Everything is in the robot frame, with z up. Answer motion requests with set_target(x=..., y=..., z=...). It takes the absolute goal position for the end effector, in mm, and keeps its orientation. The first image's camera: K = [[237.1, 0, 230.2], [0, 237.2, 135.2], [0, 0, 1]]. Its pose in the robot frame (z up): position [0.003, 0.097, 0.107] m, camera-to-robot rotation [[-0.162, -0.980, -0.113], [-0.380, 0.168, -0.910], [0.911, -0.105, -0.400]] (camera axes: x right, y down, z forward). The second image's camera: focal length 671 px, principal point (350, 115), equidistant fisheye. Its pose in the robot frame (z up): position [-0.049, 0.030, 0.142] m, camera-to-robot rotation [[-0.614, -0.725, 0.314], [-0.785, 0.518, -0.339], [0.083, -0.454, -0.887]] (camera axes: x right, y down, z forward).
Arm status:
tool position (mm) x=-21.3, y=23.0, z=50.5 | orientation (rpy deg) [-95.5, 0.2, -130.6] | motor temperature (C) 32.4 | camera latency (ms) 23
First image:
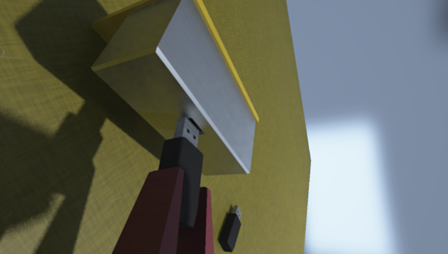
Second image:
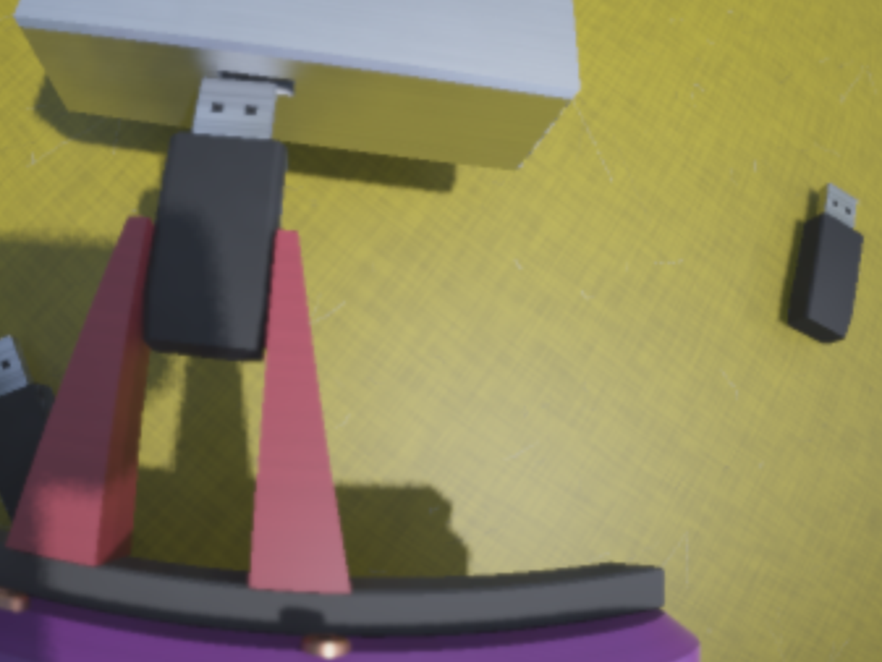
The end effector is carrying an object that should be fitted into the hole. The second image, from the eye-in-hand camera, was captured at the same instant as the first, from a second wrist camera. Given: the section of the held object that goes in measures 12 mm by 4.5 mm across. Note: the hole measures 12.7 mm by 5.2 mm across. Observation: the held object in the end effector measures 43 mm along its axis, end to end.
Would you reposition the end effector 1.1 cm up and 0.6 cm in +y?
set_target(x=-21.3, y=29.0, z=61.5)
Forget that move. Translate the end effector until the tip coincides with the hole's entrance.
set_target(x=-22.7, y=20.6, z=51.5)
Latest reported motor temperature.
32.4 C
